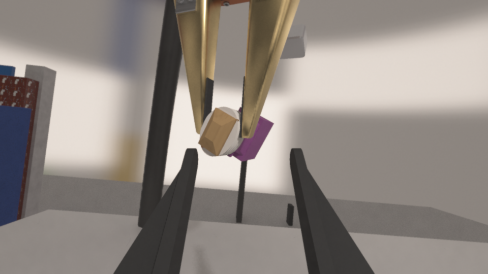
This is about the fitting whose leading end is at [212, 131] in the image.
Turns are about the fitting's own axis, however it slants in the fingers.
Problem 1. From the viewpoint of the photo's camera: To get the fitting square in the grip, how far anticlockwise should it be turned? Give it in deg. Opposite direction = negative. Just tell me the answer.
25.3
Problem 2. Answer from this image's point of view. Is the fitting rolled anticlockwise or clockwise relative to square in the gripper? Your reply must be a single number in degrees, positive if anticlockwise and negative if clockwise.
-25.3
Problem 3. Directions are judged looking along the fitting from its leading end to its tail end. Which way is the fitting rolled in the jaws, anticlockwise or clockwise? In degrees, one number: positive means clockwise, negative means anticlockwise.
25.3
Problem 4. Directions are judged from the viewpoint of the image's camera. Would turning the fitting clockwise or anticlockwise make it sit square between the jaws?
Anticlockwise
